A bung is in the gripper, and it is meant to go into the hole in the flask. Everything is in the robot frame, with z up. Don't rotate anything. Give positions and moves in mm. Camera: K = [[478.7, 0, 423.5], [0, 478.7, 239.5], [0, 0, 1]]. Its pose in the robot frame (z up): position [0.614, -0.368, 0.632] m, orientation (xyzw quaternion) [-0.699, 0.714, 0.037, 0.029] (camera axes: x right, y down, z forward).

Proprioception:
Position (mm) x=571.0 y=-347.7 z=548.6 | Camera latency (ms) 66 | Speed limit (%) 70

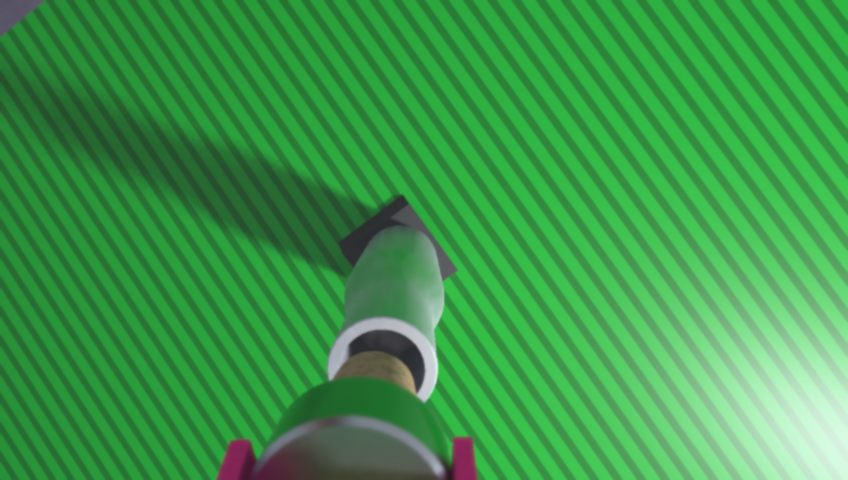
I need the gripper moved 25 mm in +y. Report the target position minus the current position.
x=0.0 y=25.0 z=0.0
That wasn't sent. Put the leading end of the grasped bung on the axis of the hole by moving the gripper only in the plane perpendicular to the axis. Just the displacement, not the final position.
x=-3.7 y=-0.5 z=-0.6
